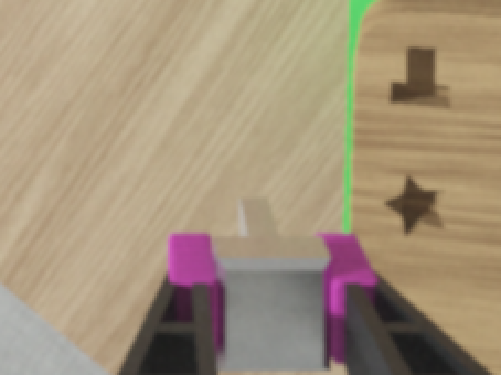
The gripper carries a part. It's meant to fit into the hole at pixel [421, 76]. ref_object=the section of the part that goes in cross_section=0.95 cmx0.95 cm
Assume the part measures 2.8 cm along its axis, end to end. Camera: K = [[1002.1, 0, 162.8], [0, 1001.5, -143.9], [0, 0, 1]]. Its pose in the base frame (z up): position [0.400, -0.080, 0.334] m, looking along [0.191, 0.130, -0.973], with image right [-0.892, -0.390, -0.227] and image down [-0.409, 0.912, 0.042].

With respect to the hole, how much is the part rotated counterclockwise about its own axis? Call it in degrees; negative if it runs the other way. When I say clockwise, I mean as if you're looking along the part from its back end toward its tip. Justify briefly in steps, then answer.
Across its tip, its midline runs from (220, 229) to (286, 229)
Matched to the hole, that would run from (220, 229) to (286, 230)
So it's rolled about 1° counterclockwise
Answer: 1

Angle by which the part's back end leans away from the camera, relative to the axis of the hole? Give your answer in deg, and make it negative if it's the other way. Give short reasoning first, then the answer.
Tip at (253, 229)
20 mm back along its center line: (268, 290)
If it were straight, that would be at (231, 295)
The difference has a component of 11.5 px closer to the camera
At about 7.79 px/mm, that's 11.5 / 7.79 = 1.5 mm
Its back end leans asin(1.5 / 20) = 4° that way, so its tip points farther from the camera
Answer: -4

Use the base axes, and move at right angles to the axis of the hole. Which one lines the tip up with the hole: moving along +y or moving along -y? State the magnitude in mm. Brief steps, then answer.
Move right ≈ 22.3 mm, along [-0.96, -0.27, 0.00]
Move farther from the camera ≈ -15.2 mm, along [-0.27, 0.96, 0.00]
y: 22.3 × -0.27 + -15.2 × 0.96 = -20.6 mm
Answer: -y, 20.6 mm

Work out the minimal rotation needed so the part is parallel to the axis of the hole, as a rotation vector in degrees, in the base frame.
[-8, 11, 0]

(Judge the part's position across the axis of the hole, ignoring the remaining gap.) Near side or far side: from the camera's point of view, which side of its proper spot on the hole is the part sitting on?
Far side

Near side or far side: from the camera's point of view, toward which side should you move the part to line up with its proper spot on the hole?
Near side

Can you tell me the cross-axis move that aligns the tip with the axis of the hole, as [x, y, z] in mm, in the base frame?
[-17.4, -20.7, 0.0]

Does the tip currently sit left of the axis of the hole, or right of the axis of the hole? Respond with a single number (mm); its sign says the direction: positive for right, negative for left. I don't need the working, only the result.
-22.3

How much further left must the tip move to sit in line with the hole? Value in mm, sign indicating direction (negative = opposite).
-22.3

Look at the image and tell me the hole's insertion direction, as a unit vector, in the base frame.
[0.00, 0.00, -1.00]

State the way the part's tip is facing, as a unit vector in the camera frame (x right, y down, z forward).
[0.00, 0.00, 1.00]

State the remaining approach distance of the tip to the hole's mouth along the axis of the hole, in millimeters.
Can't tell exactly when looking along the axis: about 29 to 49 mm. A side view would settle it.

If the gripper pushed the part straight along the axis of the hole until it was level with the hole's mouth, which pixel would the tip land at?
(287, 131)
